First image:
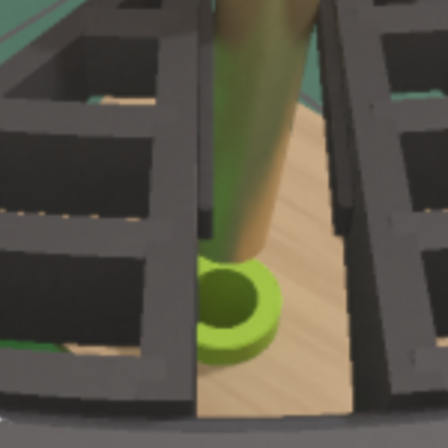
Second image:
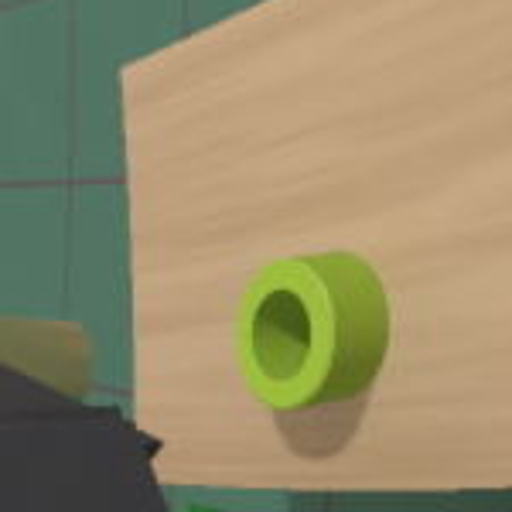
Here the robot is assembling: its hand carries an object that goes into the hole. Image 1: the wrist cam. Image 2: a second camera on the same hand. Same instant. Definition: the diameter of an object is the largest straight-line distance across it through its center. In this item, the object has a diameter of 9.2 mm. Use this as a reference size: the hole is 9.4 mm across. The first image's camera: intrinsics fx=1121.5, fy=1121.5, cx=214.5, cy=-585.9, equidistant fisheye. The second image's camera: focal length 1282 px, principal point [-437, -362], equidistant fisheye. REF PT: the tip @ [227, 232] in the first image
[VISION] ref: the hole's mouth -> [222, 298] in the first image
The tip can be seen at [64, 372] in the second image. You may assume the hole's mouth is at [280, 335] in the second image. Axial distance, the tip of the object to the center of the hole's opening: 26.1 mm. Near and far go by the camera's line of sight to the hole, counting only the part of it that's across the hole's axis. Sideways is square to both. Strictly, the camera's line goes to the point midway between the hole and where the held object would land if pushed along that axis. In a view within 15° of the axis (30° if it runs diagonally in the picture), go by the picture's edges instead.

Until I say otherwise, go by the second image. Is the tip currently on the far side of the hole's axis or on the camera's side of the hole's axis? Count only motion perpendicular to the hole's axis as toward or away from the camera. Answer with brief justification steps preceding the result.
The second image: tip at [64, 372], hole at [280, 335]
The first image: tip at [227, 232], hole at [222, 298]
Let g be the gap along the axis, d the offset away from the second image's camera, and s the offset downward in the second image
s ≈ 1.1 mm
In the second image it looks 19.2 mm out along the axis: 0.77 g + 0.64 d = 19.2
In the first image it looks 0.4 mm across the axis (right is positive): -0.81 d - 0.59 s = 0.4
Solving: g = 26.0 mm, d = -1.3 mm
So: camera's side
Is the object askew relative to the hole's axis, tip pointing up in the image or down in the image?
down
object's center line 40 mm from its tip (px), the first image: [265, 11]
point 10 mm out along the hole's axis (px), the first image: [222, 271]
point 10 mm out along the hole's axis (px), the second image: [201, 346]
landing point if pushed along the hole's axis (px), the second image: [289, 344]
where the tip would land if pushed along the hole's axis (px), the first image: [225, 308]
